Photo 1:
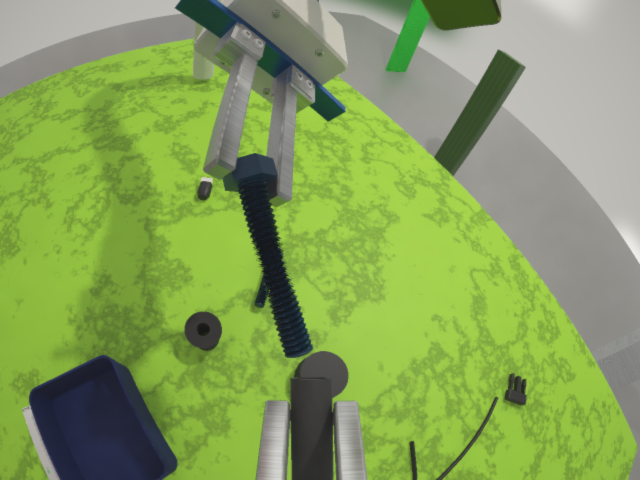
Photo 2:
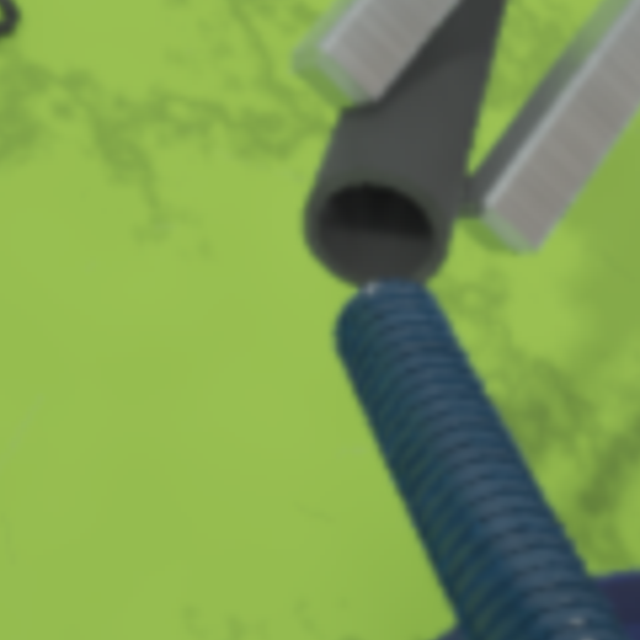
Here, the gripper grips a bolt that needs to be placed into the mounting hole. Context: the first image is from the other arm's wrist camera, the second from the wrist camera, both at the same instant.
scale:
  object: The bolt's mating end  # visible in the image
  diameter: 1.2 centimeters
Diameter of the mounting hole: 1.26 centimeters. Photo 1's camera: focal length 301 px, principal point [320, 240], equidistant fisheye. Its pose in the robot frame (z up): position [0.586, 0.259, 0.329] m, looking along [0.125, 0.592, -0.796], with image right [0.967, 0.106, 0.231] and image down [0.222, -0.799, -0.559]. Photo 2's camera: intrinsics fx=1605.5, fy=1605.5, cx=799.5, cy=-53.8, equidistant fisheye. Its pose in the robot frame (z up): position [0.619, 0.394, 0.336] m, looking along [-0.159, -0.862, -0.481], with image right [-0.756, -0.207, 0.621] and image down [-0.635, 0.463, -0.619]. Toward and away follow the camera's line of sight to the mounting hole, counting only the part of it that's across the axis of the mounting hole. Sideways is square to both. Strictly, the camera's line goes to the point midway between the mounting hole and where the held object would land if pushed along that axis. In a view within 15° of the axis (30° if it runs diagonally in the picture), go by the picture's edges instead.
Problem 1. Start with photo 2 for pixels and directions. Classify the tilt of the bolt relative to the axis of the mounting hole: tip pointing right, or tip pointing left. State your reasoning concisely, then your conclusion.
Tip at [386, 324]
30 mm back along its center line: [484, 523]
If it were straight, that would be at [332, 543]
The difference has a component of 142.1 px right
At about 11.81 px/mm, that's 142.1 / 11.81 = 12.0 mm
Its tail end leans asin(12.0 / 30) = 24° that way, so its tip points left
So: Left

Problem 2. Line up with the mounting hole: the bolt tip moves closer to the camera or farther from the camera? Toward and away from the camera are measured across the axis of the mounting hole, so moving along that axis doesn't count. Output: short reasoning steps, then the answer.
Photo 2: tip at [386, 324], mounting hole at [375, 233]
Photo 1: tip at [299, 352], mounting hole at [311, 378]
Let g be the gap along the axis, d the offset away from photo 2's camera, and s the offset to the right in photo 2
s ≈ 3.6 mm
In photo 2 it looks 8.4 mm out along the axis: 0.61 g + 0.79 d - 0.01 s = 8.4
In photo 1 it looks 10.1 mm out along the axis: 1.0 g + 0.05 d - 0.03 s = 10.1
Solving: g = 10.1 mm, d = 2.9 mm
So: Closer
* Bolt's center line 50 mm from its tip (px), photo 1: [262, 228]
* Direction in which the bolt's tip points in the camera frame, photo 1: [0.27, 0.96, -0.05]
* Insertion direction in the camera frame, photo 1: [0.01, 0.92, -0.39]
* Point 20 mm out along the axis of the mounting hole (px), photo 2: [339, 357]
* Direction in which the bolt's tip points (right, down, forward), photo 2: [-0.47, -0.38, 0.80]
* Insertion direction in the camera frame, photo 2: [-0.05, -0.43, 0.90]
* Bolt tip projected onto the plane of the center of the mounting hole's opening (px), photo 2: [402, 264]
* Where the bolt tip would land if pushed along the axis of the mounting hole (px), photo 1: [299, 378]

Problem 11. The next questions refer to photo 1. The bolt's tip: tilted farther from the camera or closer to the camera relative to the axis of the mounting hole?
Farther

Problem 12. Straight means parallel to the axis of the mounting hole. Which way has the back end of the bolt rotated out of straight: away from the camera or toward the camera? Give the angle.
Toward the camera, 20°

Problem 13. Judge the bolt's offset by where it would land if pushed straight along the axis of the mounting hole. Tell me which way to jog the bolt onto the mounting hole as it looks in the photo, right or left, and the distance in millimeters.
Right, 4.6 millimeters

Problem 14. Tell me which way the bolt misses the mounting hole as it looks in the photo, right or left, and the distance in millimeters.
Left, 4.6 millimeters
